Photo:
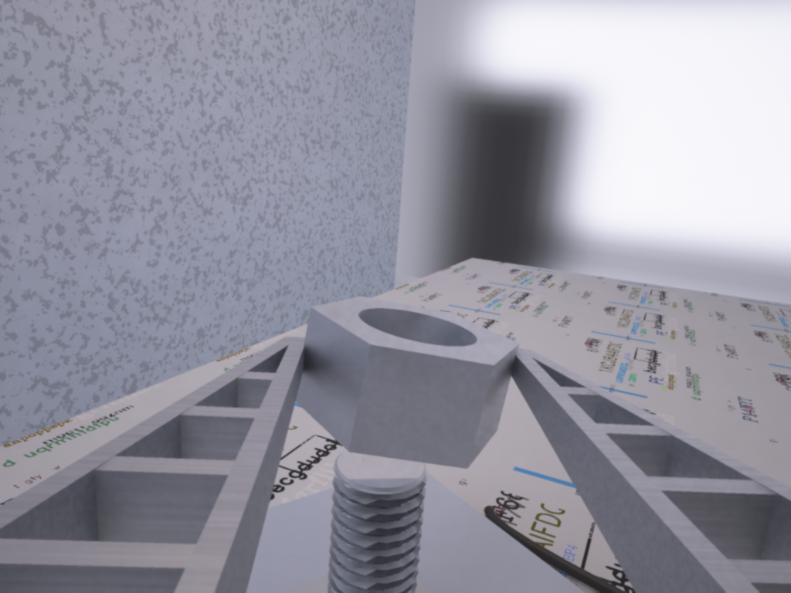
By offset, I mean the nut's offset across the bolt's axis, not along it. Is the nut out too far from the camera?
No
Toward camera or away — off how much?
17.0 mm toward the camera.
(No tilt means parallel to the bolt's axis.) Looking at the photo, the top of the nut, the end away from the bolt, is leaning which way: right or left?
right
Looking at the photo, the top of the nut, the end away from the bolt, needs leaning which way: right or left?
left
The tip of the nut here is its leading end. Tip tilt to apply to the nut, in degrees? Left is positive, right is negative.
-8°
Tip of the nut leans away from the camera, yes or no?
No
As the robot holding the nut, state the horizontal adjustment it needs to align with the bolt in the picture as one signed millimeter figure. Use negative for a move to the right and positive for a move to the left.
+3.1 mm
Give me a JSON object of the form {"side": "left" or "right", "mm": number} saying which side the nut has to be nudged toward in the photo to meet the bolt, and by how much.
{"side": "left", "mm": 3.1}
